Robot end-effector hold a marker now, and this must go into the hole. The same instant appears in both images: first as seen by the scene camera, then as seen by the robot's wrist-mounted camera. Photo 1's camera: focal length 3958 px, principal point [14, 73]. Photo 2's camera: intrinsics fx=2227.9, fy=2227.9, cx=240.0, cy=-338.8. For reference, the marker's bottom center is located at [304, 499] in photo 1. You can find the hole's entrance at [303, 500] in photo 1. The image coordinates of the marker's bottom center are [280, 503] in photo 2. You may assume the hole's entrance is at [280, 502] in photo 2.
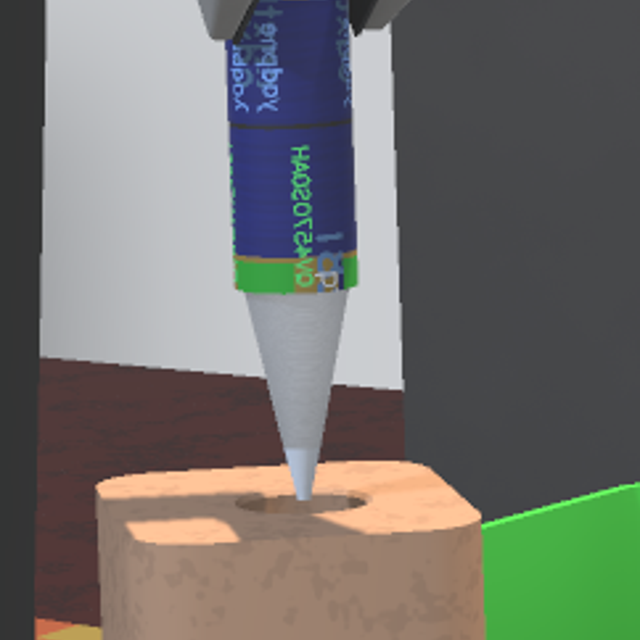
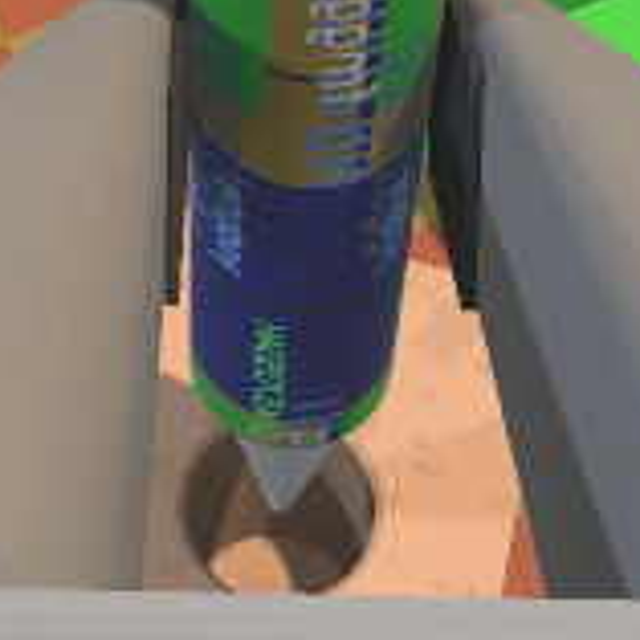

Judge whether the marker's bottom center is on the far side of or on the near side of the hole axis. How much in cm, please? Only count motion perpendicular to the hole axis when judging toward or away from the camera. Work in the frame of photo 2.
0.0 cm
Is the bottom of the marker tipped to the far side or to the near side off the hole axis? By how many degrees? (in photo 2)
0°
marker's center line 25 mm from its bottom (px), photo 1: [298, 335]
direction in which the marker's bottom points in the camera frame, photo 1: [0.04, 1.00, 0.08]
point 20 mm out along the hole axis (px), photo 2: [286, 413]
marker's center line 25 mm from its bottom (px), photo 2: [288, 388]
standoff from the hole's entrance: 0.0 cm
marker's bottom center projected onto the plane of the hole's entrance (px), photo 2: [280, 503]
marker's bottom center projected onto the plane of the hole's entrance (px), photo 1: [304, 500]
